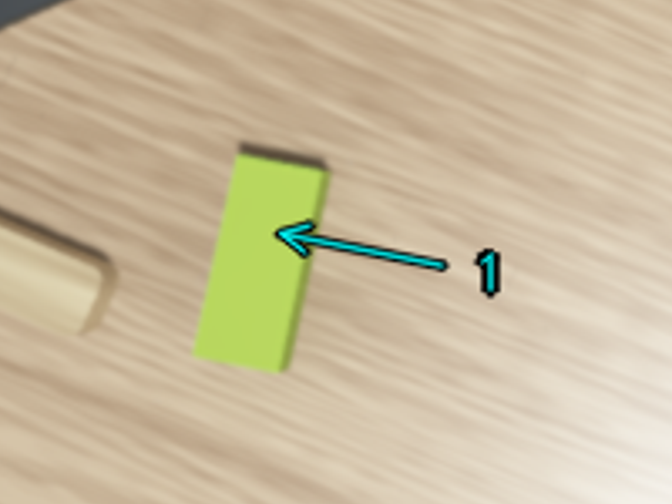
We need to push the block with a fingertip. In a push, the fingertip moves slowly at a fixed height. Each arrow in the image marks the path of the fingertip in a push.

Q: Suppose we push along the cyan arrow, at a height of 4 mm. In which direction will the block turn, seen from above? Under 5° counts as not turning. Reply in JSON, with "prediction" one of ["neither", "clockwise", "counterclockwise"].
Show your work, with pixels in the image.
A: The push goes from (442, 265) to (281, 233).
In the image, it goes mostly left.
The center of mass is at (263, 262).
The push's line passes above the center of mass.
Pushing left, above the center of mass, turns it counterclockwise.
Answer: {"prediction": "counterclockwise"}
